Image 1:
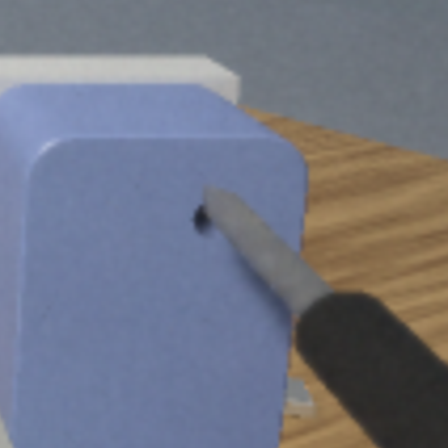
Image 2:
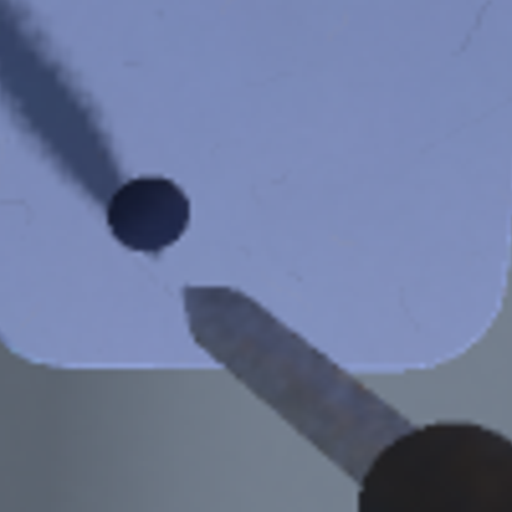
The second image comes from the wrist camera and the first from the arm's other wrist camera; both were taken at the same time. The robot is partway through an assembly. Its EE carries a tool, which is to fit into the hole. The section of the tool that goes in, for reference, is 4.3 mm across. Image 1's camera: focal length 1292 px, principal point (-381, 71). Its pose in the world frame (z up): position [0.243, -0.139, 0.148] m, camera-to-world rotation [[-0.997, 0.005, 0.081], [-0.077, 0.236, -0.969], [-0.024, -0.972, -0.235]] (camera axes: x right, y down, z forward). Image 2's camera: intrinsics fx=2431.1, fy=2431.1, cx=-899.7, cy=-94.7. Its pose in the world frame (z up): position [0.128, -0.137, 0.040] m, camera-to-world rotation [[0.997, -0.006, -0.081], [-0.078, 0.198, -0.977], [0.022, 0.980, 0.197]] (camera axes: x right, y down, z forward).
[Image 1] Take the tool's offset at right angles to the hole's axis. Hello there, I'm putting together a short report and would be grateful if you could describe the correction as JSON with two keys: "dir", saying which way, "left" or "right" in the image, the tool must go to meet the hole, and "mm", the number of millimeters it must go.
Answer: {"dir": "right", "mm": 2.3}

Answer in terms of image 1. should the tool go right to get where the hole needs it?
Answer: yes

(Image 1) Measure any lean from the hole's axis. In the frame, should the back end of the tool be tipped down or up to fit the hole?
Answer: up

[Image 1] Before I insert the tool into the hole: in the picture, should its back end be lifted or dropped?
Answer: Lifted

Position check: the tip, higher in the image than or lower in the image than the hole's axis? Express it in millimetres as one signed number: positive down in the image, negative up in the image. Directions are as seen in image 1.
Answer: -4.6
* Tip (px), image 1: (204, 187)
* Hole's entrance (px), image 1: (215, 219)
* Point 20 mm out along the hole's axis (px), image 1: (284, 283)
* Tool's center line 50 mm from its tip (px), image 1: (417, 410)
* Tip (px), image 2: (186, 290)
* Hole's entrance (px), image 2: (148, 214)
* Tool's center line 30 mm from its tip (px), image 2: (392, 459)
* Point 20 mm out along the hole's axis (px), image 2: (268, 326)
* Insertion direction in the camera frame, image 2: [0.08, -0.20, 0.98]
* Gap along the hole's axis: 1.5 mm
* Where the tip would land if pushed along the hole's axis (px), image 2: (178, 281)
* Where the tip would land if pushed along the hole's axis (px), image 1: (200, 183)

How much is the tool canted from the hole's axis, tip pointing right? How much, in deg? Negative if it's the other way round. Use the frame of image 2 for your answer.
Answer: 0
